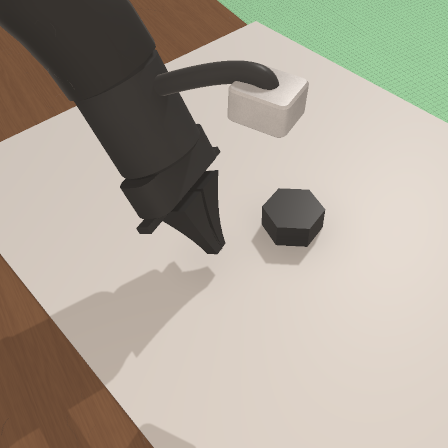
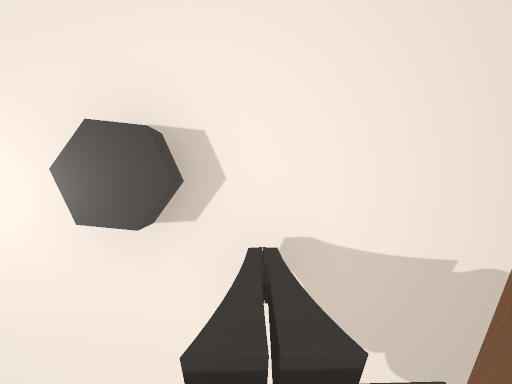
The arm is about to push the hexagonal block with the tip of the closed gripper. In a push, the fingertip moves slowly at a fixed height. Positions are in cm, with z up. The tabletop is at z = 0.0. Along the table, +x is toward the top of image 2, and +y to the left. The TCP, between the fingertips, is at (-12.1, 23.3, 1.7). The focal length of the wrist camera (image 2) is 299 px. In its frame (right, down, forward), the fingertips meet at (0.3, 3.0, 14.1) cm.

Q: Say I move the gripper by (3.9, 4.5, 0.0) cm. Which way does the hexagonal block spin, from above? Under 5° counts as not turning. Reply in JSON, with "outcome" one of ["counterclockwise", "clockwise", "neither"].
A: {"outcome": "counterclockwise"}

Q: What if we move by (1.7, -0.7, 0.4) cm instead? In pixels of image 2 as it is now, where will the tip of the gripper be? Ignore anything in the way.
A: (277, 221)

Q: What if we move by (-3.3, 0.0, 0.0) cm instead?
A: (262, 323)
